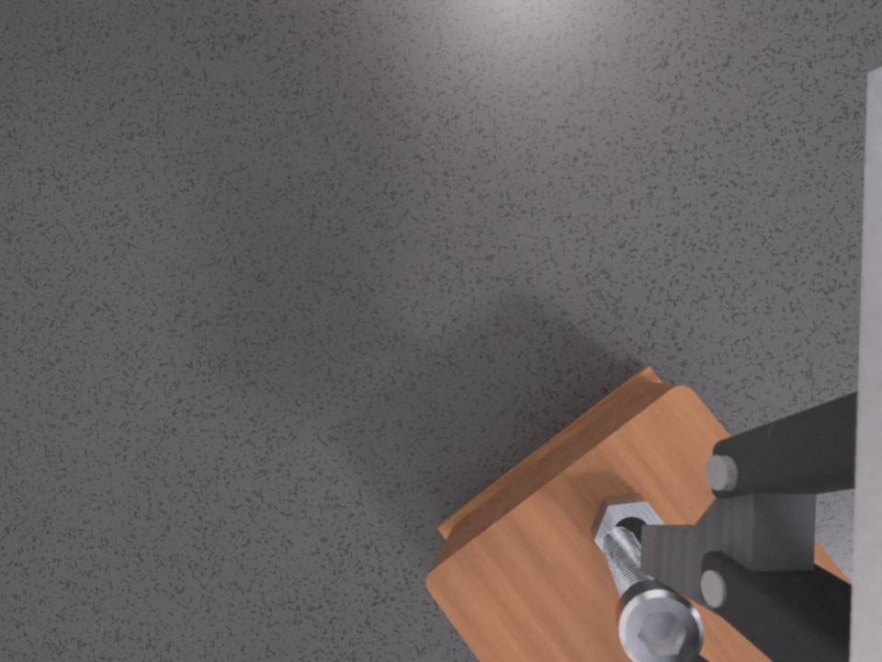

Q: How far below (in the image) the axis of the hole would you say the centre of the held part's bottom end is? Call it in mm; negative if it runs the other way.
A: 0.3
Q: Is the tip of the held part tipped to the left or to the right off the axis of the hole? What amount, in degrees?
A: 0 degrees
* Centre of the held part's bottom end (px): (619, 544)
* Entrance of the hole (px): (632, 536)
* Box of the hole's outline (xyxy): [612, 516, 652, 556]
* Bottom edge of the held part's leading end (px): (619, 561)
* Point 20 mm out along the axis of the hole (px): (646, 560)
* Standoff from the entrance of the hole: 6.3 mm
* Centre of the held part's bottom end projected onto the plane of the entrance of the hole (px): (616, 537)
